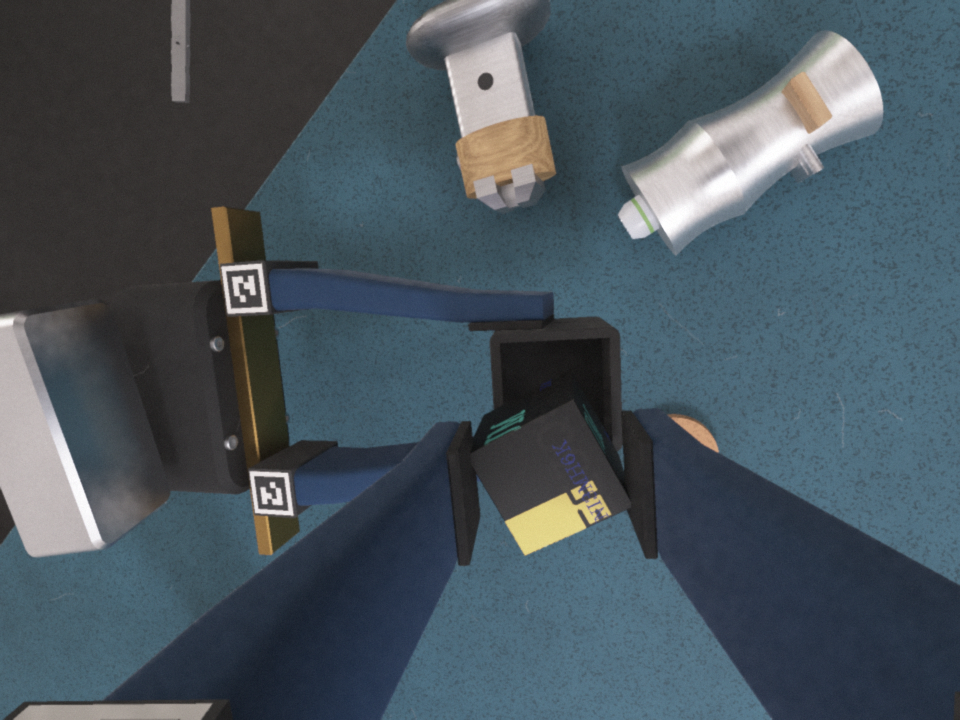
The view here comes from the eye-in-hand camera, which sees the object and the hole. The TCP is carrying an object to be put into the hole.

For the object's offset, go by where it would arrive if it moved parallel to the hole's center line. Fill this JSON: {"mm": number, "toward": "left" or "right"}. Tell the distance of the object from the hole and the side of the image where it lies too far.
{"mm": 3, "toward": "left"}
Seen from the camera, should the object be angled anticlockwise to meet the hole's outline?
No
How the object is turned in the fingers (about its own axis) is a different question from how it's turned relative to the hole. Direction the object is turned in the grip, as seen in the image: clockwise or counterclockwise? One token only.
counterclockwise
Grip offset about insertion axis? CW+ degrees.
-25°
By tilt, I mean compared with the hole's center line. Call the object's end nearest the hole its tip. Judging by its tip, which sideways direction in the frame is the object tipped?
Right
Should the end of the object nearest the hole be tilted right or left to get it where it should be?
left
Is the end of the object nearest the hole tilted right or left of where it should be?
right
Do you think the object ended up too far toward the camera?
No
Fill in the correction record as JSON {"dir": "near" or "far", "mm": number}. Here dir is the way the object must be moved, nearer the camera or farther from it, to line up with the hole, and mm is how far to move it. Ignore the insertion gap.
{"dir": "near", "mm": 10}
